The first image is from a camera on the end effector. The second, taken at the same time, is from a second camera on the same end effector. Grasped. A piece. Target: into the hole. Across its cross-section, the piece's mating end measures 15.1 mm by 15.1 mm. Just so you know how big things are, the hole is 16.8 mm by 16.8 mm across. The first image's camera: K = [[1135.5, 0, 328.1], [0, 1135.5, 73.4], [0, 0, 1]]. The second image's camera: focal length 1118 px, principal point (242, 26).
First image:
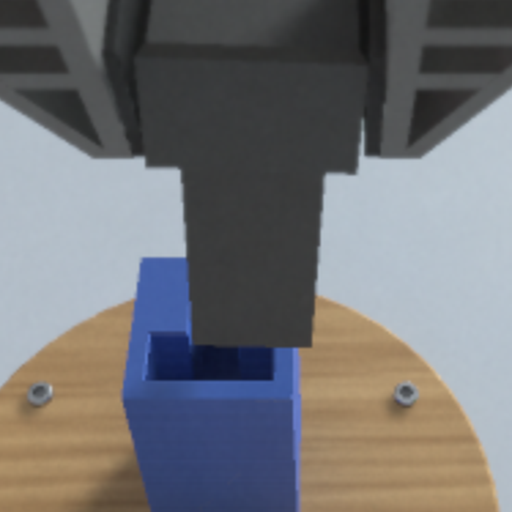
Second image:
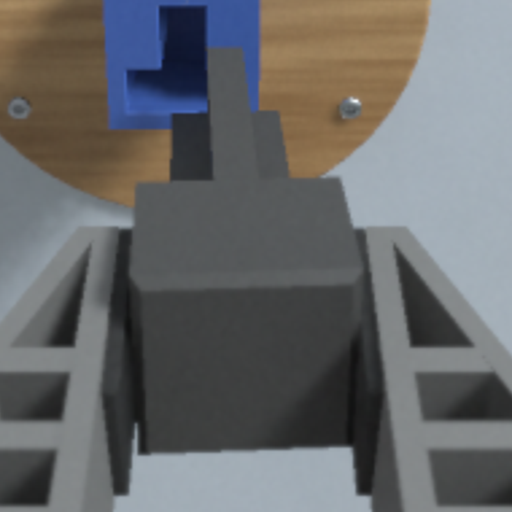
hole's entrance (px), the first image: (212, 324)
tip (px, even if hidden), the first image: (254, 299)
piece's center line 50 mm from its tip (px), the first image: (256, 28)
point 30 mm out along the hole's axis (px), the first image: (194, 186)
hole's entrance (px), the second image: (182, 60)
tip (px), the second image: (224, 93)
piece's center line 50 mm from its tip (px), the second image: (243, 322)
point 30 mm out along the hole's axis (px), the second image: (170, 161)
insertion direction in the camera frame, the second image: [0.00, -0.38, 0.93]
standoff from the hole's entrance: 8 mm
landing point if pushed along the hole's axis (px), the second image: (225, 69)
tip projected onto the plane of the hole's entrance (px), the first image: (257, 332)

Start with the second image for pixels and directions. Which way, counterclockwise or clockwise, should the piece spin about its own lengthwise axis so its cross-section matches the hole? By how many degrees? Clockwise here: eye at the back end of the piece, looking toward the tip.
0°

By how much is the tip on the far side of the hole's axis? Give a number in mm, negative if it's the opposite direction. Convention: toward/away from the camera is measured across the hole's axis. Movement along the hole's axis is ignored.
1

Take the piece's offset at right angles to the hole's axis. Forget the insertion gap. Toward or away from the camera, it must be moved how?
Toward the camera

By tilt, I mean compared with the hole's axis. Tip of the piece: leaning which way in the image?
Left

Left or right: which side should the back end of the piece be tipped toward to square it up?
Left

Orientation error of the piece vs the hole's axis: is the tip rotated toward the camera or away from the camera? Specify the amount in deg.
toward, 1°

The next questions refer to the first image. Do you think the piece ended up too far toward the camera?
Yes

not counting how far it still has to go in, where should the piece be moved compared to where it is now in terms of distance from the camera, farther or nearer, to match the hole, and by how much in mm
farther, 2 mm
